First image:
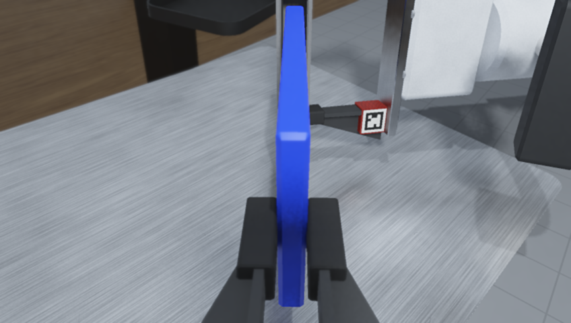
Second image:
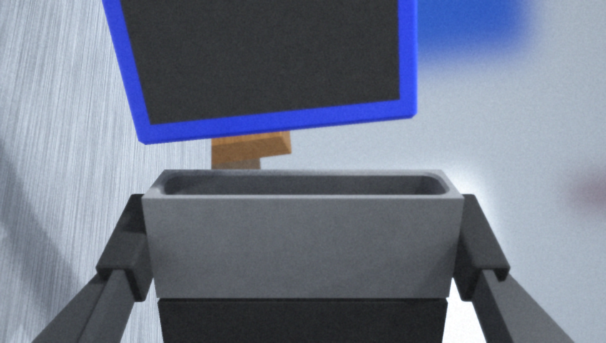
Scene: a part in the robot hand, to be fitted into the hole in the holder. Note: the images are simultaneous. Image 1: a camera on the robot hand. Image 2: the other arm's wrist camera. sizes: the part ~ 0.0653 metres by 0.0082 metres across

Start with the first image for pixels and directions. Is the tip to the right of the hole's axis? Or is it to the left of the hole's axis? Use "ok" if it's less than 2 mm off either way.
ok
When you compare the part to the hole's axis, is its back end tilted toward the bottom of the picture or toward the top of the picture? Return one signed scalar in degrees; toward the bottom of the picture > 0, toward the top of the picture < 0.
6
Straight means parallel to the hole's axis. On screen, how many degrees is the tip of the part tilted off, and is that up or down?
6°, up
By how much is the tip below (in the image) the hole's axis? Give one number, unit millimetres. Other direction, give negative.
6
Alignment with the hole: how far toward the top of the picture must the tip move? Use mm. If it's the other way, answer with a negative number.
6
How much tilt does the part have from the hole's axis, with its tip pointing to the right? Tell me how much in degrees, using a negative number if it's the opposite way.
-1
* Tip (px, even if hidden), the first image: [293, 71]
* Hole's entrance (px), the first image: [293, 52]
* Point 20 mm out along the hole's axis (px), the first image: [293, 62]
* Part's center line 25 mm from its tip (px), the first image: [293, 92]
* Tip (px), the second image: [277, 128]
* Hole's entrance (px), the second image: [303, 182]
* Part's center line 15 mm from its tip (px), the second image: [269, 65]
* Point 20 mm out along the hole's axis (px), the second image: [303, 104]
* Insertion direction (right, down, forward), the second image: [0.00, 0.93, 0.37]
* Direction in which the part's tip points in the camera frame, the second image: [0.10, 0.92, 0.38]
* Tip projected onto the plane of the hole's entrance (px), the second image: [278, 183]
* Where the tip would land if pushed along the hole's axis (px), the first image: [294, 64]
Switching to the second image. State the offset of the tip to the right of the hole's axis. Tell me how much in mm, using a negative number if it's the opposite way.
-6
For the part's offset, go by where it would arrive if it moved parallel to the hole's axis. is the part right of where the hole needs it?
no
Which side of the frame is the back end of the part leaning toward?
Left
